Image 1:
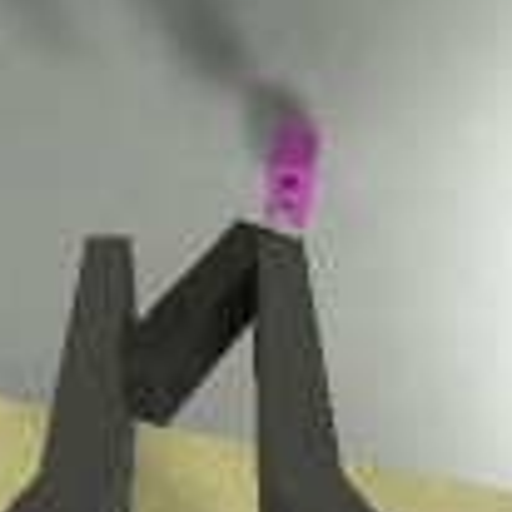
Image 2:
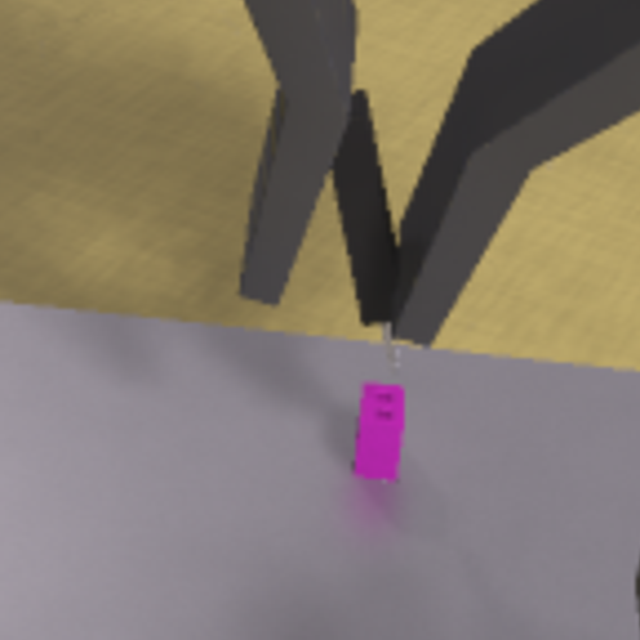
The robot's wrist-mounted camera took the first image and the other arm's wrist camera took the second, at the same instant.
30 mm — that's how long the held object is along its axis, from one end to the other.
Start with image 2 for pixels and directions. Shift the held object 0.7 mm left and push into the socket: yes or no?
No. Tilt the held object's back end 17 degrees right and 3 degrees to the near side, pivoting on its tip. Then make that move, and guide it straight in.
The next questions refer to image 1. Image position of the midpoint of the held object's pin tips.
(285, 224)
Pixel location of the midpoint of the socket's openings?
(286, 196)
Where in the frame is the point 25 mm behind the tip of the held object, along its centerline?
(167, 356)
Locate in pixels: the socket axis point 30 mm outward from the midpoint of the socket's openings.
(234, 391)
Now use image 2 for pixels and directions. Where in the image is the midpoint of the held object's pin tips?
(395, 365)
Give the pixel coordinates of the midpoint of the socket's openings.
(383, 404)
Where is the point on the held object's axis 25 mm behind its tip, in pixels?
(352, 149)
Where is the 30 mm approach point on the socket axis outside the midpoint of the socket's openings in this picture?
(415, 153)
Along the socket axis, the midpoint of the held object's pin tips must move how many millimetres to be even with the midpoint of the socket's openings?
5.0 mm
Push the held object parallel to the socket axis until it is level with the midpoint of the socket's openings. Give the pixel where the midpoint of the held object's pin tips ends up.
(390, 404)
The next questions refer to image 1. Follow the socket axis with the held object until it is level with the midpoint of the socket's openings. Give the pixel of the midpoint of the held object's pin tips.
(292, 197)
